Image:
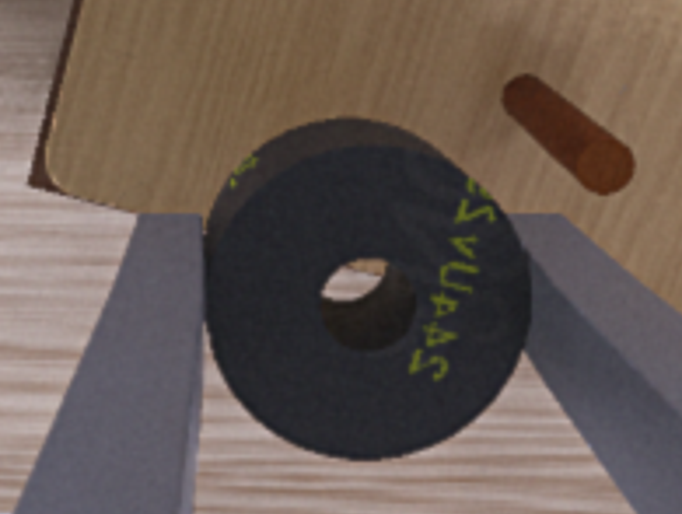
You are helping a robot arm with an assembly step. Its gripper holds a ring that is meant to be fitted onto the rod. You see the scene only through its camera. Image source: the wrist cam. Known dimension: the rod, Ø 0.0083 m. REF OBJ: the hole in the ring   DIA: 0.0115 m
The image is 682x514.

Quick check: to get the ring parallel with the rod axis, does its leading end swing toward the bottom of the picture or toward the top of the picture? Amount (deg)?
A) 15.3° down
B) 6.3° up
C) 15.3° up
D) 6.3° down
B
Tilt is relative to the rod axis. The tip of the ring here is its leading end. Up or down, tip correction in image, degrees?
Up 6.3°
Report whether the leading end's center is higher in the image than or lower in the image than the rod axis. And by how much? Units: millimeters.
Lower, 11 mm
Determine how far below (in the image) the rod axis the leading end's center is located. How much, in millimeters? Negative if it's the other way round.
11
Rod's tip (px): [606, 167]
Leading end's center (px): [344, 259]
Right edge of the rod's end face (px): [635, 167]
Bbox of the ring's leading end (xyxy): [202, 118, 487, 394]
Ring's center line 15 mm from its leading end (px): [363, 296]
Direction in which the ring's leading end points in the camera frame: [-0.01, -0.12, 0.99]
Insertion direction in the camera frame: [0.00, -0.23, 0.97]
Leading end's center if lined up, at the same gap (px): [621, 181]
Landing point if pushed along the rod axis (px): [338, 242]
